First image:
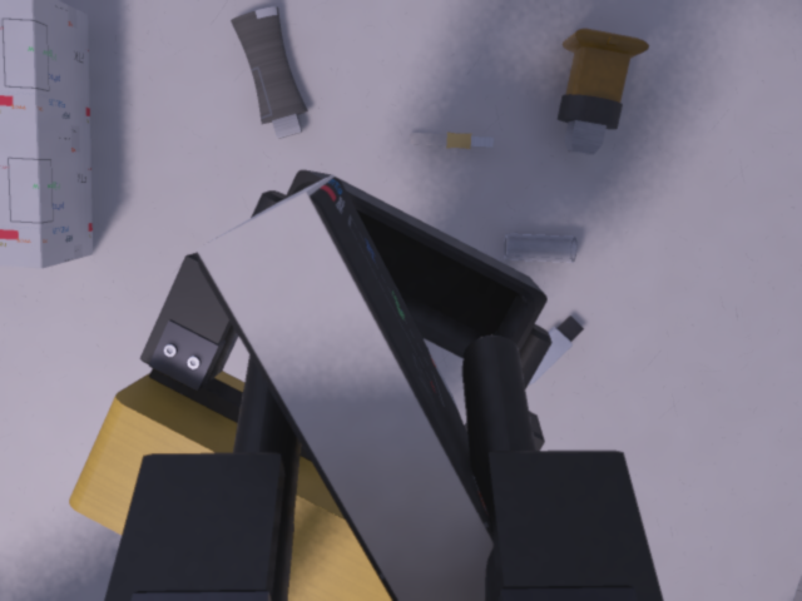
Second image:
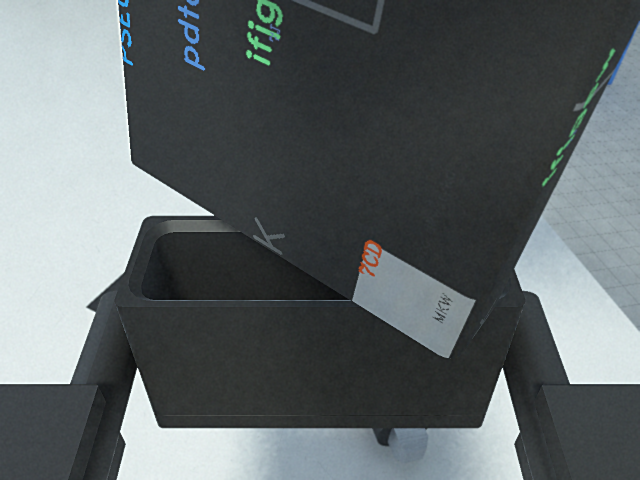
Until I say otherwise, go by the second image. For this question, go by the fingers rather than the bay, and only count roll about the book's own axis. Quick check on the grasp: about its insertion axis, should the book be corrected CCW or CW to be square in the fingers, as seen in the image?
CW
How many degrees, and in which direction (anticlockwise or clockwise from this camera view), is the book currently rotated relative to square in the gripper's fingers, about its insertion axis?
27°, anticlockwise
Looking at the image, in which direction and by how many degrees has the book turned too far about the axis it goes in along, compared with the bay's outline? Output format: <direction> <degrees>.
clockwise 36
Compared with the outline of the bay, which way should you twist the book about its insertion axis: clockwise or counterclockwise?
Twist it counterclockwise.
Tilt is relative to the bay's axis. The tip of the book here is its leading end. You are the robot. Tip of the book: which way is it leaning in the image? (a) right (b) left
b
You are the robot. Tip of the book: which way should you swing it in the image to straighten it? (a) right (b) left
a
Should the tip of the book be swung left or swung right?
It should be swung right.
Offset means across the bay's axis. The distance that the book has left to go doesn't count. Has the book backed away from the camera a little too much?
No
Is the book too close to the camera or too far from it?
Too close
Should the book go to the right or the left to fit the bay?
It should go to the right.
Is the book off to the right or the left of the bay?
It's off to the left.
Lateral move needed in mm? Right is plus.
3.7 mm
